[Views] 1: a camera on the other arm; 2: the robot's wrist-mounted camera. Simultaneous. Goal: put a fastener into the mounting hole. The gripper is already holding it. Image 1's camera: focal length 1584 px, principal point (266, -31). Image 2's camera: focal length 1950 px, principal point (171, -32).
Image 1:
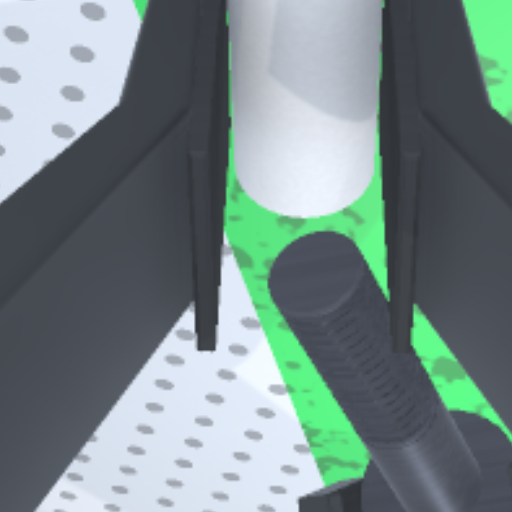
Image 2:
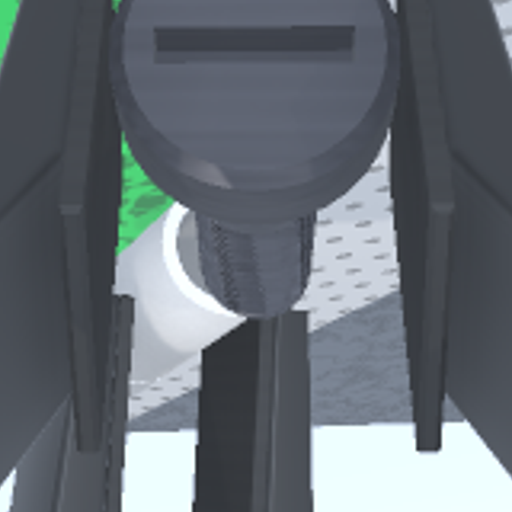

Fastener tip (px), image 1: (313, 270)
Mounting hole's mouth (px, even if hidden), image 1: (304, 161)
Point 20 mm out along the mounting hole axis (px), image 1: (303, 268)
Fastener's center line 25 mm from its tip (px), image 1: (379, 382)
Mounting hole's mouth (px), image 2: (228, 246)
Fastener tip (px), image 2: (256, 265)
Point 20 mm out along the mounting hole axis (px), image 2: (289, 197)
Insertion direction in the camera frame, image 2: [-0.29, 0.38, 0.88]
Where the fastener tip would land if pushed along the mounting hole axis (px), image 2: (218, 294)
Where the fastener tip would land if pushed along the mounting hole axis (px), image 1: (314, 201)

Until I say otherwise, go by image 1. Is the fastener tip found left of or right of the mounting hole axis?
Right

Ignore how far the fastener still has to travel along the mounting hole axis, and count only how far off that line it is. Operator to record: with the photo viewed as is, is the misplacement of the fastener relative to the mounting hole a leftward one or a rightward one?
Rightward

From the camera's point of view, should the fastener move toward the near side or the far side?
Toward the far side.

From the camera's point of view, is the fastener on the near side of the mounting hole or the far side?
The near side.

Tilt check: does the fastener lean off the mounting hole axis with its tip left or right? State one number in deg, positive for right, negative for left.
-20

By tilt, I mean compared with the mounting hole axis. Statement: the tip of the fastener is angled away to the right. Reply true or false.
false

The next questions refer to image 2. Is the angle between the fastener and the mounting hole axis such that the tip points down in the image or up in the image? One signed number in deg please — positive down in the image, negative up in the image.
+1

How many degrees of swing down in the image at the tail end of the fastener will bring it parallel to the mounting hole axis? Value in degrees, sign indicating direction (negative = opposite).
+1
